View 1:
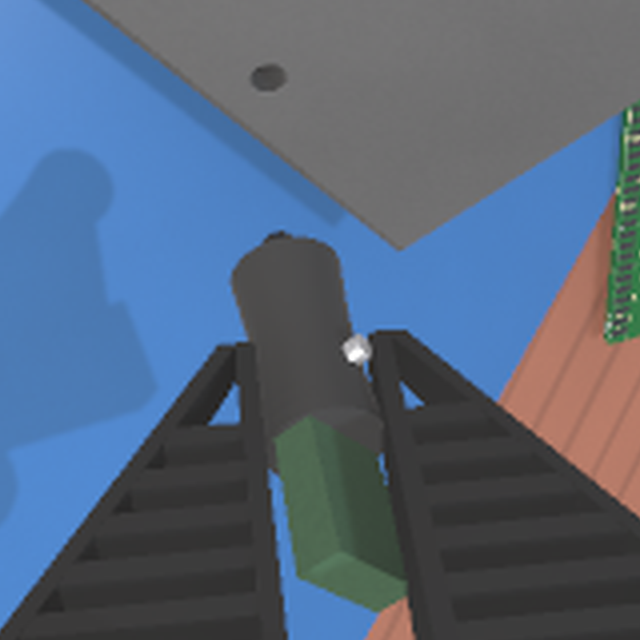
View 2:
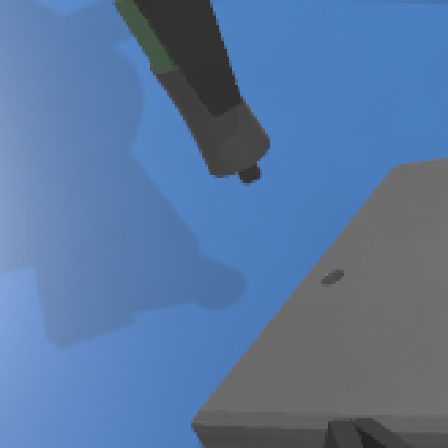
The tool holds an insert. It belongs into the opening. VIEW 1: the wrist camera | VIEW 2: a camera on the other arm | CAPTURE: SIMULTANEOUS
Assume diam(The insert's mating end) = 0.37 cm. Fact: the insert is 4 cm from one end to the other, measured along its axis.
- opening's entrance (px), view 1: (268, 79)
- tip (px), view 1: (278, 242)
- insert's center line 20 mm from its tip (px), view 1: (313, 391)
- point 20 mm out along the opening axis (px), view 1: (285, 196)
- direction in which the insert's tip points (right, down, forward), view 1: [-0.18, -0.68, 0.71]
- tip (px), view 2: (252, 177)
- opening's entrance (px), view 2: (332, 277)
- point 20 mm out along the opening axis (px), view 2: (280, 185)
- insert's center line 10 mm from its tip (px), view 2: (225, 131)
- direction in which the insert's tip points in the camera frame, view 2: [0.50, 0.76, 0.41]
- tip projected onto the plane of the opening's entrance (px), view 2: (312, 285)
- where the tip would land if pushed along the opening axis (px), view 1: (259, 103)
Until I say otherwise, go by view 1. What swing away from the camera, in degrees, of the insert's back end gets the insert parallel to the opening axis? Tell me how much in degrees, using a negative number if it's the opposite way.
-1
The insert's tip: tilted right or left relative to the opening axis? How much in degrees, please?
4° left
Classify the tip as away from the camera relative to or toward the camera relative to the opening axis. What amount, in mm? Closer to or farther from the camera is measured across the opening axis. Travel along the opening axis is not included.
3 mm away
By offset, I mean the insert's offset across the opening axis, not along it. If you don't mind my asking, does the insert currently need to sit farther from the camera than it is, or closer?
closer
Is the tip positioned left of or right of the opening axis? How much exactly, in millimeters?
1 mm left
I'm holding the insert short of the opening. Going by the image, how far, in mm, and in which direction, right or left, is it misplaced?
1 mm, left
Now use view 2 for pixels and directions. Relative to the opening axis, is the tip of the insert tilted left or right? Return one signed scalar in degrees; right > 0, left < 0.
0
